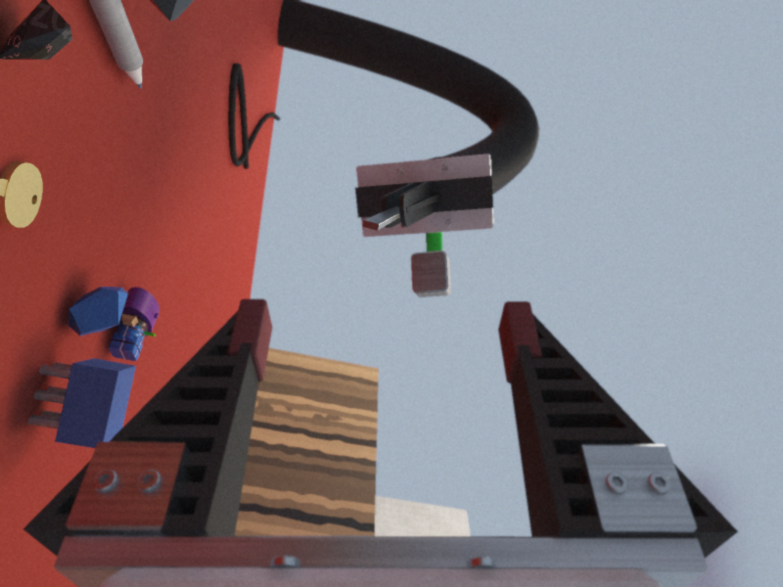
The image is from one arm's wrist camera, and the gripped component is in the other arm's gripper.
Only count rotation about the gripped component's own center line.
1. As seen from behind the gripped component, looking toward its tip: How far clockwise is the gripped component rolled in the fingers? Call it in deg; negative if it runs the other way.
-18.4
